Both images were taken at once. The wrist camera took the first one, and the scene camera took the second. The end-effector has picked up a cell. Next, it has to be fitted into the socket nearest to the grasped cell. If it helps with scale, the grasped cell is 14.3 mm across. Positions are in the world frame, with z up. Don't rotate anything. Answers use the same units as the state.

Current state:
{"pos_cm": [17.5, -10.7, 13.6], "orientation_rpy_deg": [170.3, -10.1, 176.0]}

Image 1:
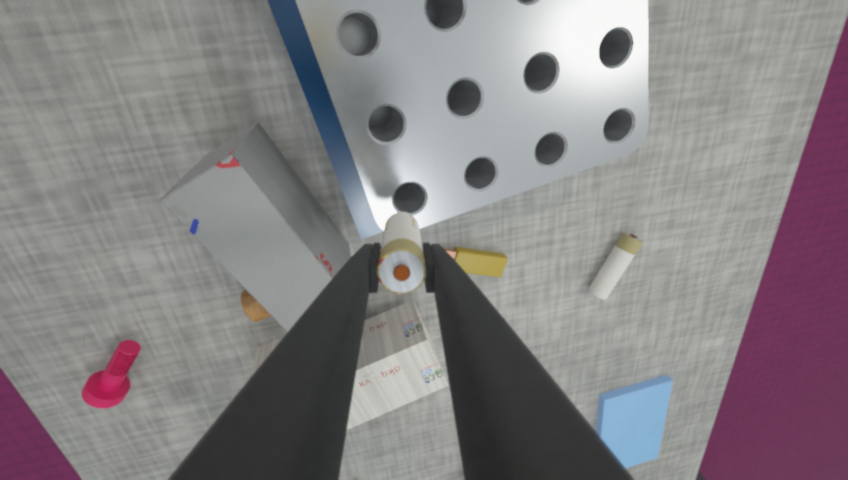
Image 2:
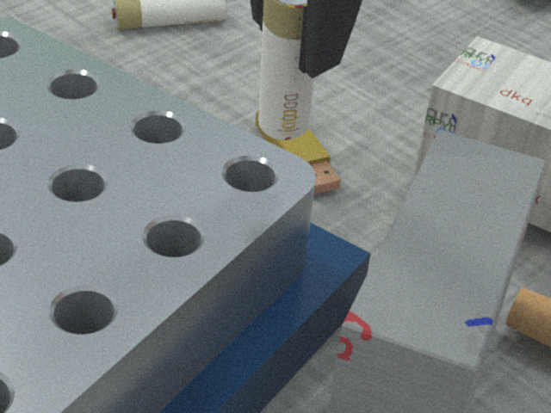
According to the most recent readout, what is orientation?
[170.3, -10.1, 176.0]
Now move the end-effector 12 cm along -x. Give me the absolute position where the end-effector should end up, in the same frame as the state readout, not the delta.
[5.5, -10.7, 13.6]
